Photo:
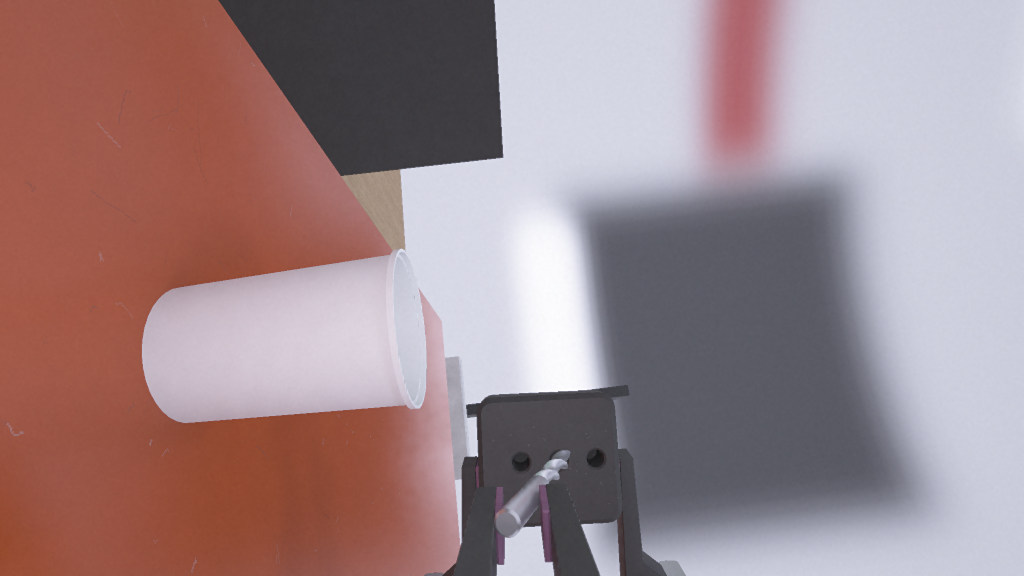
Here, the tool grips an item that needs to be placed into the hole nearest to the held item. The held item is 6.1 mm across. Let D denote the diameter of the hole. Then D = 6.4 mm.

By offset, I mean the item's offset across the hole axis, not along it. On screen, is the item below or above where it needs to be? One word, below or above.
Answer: above
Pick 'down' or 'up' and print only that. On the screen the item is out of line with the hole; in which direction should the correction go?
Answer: down
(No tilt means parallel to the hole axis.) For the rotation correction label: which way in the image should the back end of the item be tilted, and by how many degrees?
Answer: Right, 15°
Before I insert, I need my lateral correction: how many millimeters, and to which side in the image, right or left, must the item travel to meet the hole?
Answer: 1.6 mm, left
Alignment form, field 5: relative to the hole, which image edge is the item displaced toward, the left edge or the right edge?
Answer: Right edge
